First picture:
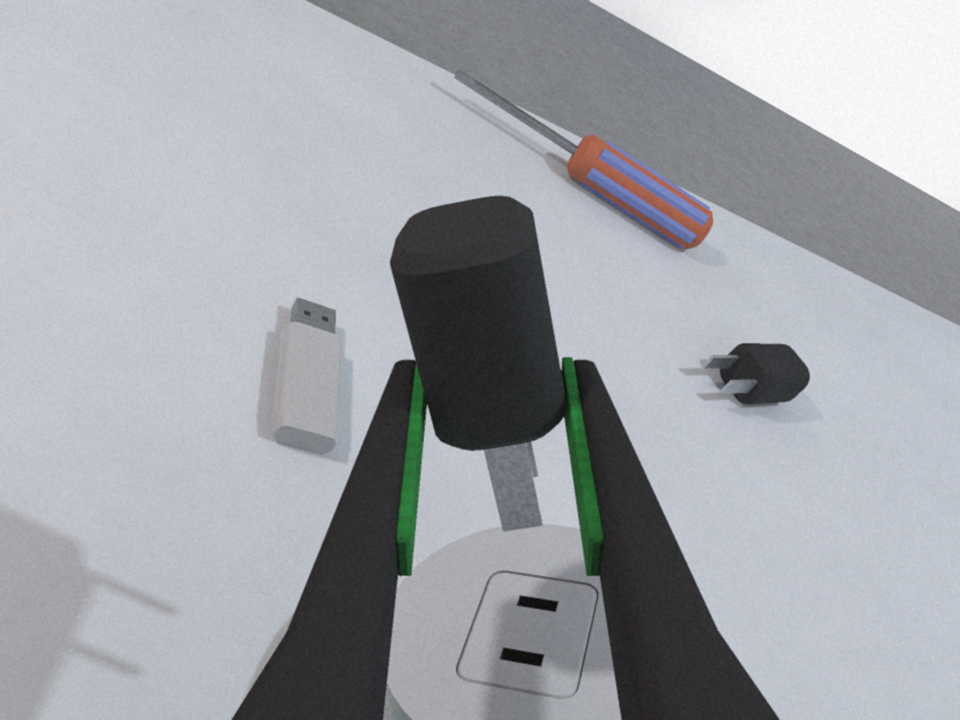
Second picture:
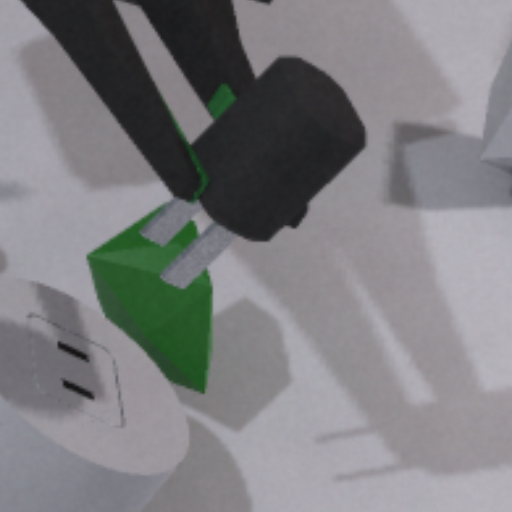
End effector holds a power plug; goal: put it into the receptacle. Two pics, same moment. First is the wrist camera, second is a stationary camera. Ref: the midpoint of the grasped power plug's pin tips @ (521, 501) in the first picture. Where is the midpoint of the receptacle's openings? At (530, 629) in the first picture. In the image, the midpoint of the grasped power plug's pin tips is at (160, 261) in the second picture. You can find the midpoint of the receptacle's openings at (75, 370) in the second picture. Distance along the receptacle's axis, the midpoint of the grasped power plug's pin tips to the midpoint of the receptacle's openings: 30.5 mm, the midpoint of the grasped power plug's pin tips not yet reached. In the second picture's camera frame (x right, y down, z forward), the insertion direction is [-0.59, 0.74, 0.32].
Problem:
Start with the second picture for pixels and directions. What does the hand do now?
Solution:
Swing the power plug's back end 7° to the left and 3° nearer to the camera, pivoting on its tip. Turn it 16° clockwise, as seen from its back end. Then push it straight in.
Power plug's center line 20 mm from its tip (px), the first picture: (498, 399)
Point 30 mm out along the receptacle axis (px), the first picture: (522, 502)
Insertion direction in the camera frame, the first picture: [0.07, 0.86, 0.51]
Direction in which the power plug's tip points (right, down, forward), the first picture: [0.19, 0.86, 0.47]
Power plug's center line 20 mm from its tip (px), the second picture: (228, 194)
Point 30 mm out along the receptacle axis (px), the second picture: (159, 264)
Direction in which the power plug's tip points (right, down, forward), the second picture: [-0.68, 0.68, 0.27]
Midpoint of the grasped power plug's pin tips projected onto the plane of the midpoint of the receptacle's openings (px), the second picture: (75, 368)
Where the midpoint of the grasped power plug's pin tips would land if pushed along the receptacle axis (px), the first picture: (529, 631)
